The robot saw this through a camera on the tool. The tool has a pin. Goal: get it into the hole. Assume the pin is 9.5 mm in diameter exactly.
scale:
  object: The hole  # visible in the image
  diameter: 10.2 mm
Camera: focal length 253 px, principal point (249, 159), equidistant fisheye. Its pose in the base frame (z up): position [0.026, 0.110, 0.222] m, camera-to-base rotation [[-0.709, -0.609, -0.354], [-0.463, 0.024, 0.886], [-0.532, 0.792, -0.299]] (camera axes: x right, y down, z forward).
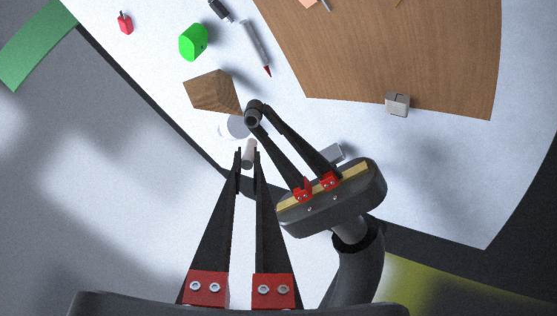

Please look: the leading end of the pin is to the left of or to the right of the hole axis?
Right
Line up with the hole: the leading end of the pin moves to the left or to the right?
Left
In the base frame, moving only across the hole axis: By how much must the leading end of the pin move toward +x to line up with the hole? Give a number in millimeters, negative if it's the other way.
+6.5
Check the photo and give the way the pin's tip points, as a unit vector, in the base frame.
[-0.03, 0.64, -0.77]
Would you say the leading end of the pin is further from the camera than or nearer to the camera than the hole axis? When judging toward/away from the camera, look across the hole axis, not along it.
Further
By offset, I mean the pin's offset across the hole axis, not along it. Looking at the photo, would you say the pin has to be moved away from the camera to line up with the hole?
No
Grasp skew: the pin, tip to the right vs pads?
Yes
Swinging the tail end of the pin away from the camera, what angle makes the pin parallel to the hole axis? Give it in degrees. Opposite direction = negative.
+2
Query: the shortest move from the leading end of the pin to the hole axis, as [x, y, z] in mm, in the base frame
[6.5, -1.1, -0.9]
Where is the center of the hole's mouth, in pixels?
(251, 121)
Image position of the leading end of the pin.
(251, 142)
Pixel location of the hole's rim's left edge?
(246, 119)
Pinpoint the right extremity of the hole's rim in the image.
(256, 122)
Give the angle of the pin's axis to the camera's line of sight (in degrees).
32°
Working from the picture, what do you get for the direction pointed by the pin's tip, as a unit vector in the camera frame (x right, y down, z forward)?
[0.13, -0.57, 0.81]
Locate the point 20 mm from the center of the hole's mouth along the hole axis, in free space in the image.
(248, 132)
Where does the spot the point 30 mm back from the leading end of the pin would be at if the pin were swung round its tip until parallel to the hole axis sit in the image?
(246, 165)
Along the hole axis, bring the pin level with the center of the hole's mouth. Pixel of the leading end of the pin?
(255, 126)
